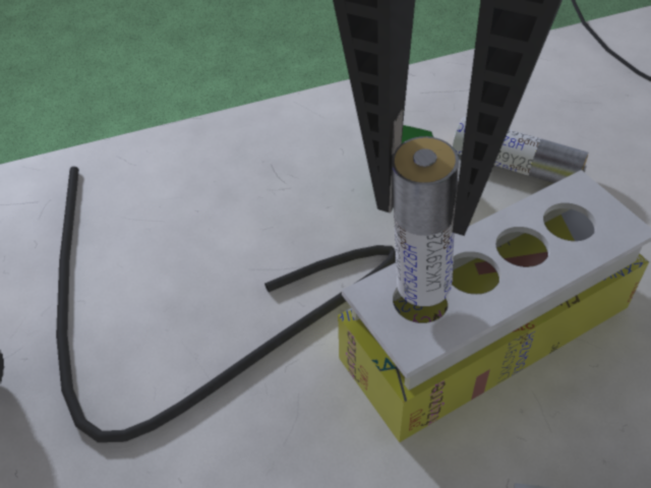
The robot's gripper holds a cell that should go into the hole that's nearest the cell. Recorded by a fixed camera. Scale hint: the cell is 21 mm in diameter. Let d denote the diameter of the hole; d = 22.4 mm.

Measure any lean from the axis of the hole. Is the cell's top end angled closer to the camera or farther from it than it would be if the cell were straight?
It's angled closer to the camera.

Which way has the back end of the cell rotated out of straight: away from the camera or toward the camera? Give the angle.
Toward the camera, 4°

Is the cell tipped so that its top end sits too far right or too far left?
left

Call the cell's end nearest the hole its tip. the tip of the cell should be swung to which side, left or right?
left

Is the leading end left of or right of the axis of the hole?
Right

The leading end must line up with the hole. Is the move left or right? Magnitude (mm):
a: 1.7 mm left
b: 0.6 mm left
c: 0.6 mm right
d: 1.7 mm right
b

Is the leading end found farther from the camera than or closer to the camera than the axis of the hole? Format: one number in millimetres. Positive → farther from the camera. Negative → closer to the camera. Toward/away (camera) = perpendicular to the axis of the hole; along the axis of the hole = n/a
0.9

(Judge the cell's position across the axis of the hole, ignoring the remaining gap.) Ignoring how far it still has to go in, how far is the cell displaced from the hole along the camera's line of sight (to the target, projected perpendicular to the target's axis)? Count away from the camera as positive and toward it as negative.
+0.9 mm

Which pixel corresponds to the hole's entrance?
[420, 299]

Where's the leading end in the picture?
[424, 283]

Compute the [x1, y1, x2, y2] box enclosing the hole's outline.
[392, 277, 449, 323]

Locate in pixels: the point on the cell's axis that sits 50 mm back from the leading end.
[424, 200]

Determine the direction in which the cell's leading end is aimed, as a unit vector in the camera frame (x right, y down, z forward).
[0.10, 0.60, 0.80]

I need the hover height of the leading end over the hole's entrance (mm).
9.6 mm

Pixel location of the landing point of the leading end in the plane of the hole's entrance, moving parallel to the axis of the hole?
[422, 298]

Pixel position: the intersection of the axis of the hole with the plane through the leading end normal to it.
[422, 285]
